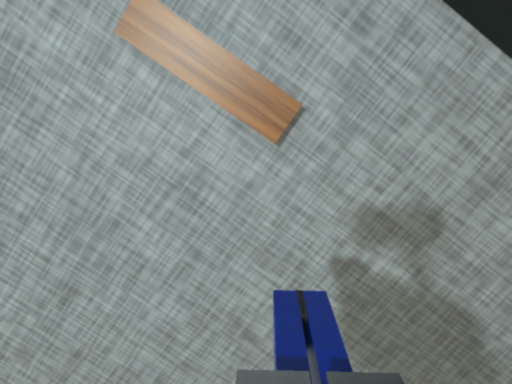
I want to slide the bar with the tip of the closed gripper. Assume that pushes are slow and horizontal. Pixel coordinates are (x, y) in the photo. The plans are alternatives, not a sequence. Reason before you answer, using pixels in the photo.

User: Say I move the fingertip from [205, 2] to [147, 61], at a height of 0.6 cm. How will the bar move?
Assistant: Center of mass: [210, 70]
Looking along the push, its line passes 4.3 cm right of the center of mass.
Pushing on the right turns it counterclockwise.
Answer: It slides, and turns counterclockwise by about 35° (seen from above).

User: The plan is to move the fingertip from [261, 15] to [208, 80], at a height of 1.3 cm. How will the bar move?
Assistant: Center of mass: [210, 70]
Looking along the push, its line passes 0.5 cm left of the center of mass.
Pushing on the left turns it clockwise.
Answer: It slides, and turns clockwise by about 10° (seen from above).

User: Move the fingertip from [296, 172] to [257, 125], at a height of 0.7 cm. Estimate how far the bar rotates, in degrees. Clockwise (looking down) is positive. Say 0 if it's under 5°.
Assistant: Center of mass: [210, 70]
The line of the push goes through the center of mass.
That leaves almost no lever to turn it.
Answer: 0

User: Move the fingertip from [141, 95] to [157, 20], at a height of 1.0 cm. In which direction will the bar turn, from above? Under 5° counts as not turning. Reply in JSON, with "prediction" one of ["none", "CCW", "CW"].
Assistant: Center of mass: [210, 70]
Looking along the push, its line passes 5.4 cm left of the center of mass.
Pushing on the left turns it clockwise.
Answer: {"prediction": "CW"}

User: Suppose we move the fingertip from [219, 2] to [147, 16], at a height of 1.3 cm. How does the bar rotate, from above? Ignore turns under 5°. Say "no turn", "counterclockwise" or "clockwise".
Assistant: Center of mass: [210, 70]
Looking along the push, its line passes 5.1 cm right of the center of mass.
Pushing on the right turns it counterclockwise.
Answer: counterclockwise
